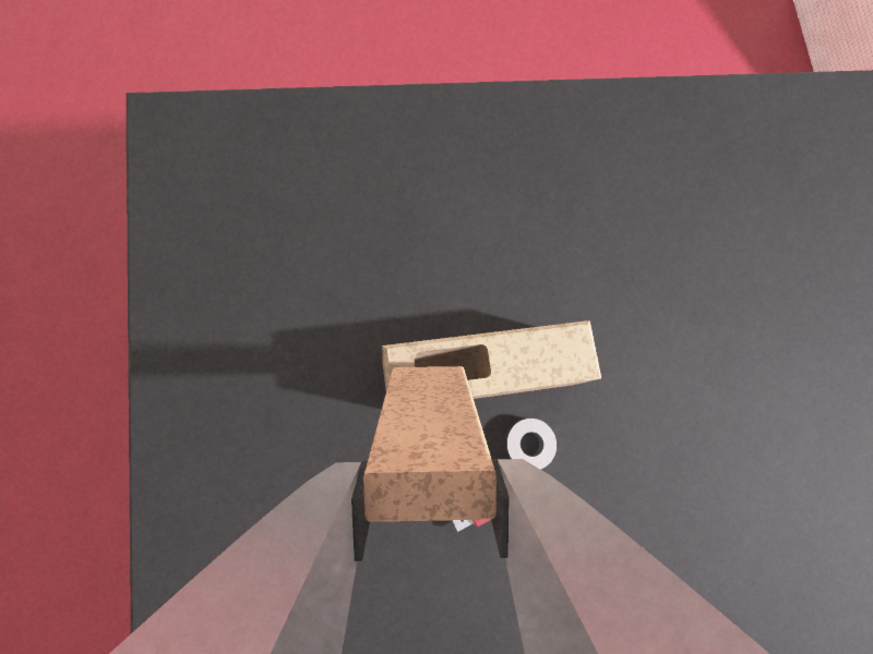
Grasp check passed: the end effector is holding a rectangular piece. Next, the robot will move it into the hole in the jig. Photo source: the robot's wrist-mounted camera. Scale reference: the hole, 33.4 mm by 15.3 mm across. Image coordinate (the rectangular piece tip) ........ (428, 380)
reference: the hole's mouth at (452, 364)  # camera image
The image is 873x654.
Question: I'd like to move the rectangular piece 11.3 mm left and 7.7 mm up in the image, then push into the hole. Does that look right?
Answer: No. That move goes the wrong way. Swing the rectangular piece's back end 5.0° right and 21.4° up in the image, pivoting on its leading end. Twist it 6.0° counterclockwise, as seen from its back end. Move the rectangular piece 11.3 mm right and 7.7 mm up in the image. Then push it straight in.

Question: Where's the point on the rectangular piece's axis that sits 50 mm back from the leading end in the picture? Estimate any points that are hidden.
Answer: (429, 422)

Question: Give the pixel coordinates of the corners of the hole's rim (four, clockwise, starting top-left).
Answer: (413, 352), (486, 343), (492, 377), (417, 387)

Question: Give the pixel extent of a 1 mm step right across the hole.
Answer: 2.2

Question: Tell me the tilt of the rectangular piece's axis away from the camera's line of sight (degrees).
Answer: 15.8°

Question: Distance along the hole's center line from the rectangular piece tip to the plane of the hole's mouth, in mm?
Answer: Can't tell exactly when looking along the axis: roughly 0 to 12 mm. A side view would help.

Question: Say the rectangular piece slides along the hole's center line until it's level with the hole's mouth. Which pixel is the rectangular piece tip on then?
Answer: (427, 382)
